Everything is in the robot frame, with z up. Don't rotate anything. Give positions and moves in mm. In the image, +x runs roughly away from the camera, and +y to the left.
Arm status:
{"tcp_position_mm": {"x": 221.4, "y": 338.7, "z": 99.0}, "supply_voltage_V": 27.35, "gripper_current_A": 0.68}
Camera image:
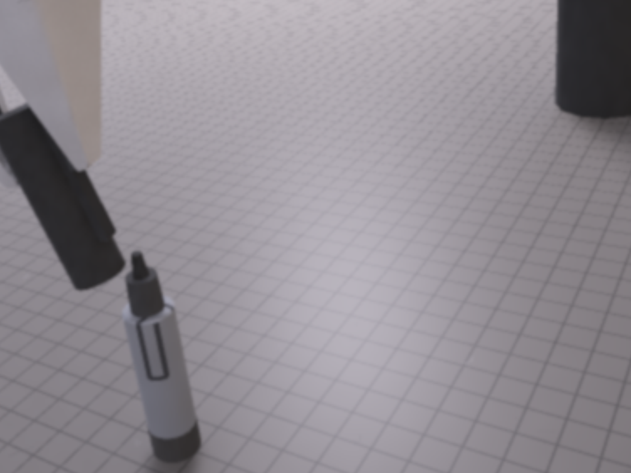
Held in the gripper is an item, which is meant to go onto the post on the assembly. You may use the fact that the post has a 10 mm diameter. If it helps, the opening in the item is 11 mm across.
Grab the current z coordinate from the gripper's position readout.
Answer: 99.0
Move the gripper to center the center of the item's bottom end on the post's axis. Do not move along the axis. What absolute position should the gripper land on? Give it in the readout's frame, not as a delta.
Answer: {"x": 234.8, "y": 330.4, "z": 99.0}
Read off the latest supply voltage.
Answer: 27.35 V
